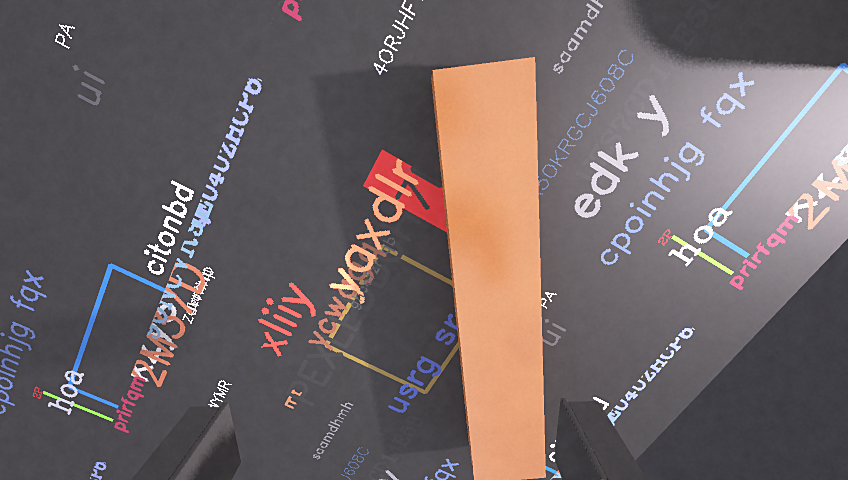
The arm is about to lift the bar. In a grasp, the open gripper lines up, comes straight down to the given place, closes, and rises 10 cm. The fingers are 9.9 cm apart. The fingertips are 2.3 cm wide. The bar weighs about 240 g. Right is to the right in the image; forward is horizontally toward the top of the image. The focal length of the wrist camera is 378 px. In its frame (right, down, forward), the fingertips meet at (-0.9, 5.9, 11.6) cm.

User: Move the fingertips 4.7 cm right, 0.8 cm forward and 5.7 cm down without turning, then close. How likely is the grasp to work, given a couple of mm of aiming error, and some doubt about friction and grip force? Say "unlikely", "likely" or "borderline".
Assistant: unlikely

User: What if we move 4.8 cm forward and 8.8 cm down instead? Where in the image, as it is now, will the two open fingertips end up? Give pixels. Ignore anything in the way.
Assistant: (305, 212) and (507, 209)

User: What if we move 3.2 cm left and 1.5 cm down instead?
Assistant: (162, 398) and (448, 395)

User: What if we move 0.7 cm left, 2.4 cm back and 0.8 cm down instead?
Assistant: (238, 470) and (522, 466)

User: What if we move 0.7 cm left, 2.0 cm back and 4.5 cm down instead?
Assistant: (275, 387) and (501, 384)

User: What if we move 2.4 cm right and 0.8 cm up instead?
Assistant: (305, 454) and (648, 449)

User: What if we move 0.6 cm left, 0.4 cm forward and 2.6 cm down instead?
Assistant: (250, 368) and (516, 364)
